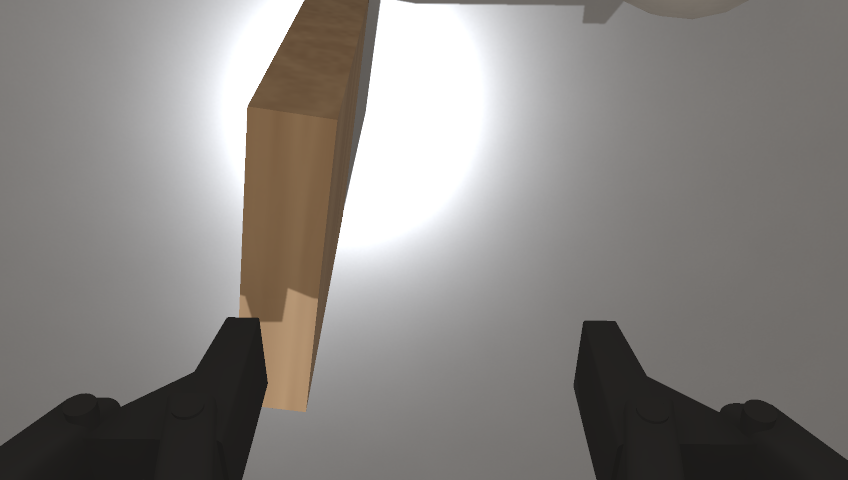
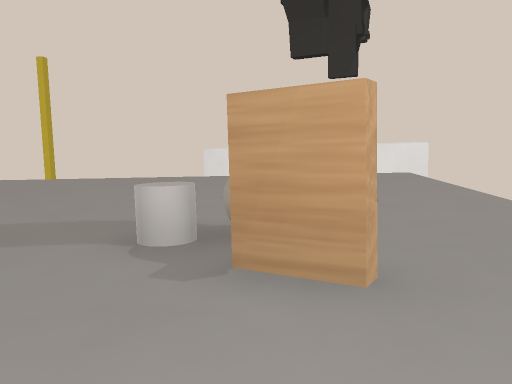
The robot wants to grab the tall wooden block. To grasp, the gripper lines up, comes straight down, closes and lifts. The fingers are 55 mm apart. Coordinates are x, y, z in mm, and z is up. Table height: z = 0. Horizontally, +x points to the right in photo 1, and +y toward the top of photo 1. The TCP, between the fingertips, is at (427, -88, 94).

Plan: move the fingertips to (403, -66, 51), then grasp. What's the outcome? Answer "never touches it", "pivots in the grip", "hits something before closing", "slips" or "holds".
holds

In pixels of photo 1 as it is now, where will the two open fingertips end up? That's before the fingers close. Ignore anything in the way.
(172, 135) and (437, 138)

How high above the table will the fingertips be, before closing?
51 mm
